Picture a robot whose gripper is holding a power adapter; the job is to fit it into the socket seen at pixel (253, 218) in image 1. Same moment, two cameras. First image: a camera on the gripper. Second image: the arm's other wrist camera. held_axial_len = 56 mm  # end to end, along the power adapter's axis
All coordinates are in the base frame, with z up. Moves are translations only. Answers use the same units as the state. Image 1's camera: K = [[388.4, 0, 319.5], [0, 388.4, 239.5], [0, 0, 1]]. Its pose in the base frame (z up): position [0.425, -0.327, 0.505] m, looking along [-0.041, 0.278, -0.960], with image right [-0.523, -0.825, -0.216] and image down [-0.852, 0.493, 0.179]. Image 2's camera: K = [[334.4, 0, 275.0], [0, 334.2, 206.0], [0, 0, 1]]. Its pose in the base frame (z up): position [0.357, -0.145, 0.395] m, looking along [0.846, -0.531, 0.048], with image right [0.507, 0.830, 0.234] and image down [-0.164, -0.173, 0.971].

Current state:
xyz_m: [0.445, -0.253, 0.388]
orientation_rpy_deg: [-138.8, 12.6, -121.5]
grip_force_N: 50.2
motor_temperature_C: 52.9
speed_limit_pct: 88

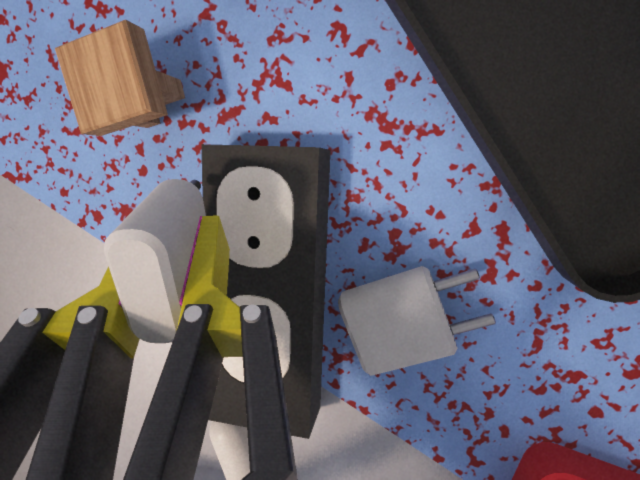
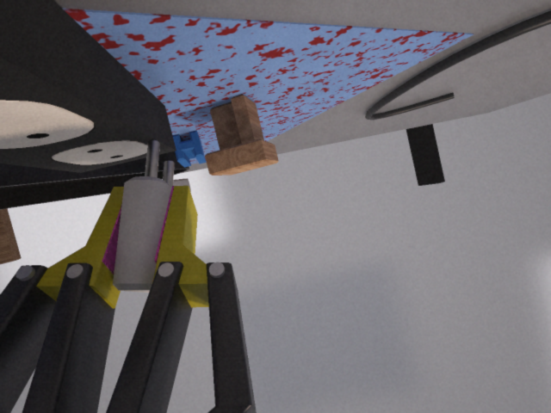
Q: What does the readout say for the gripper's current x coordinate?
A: 0.445
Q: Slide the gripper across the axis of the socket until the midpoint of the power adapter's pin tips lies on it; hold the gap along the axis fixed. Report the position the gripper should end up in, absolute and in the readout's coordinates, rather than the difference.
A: [0.431, -0.268, 0.388]
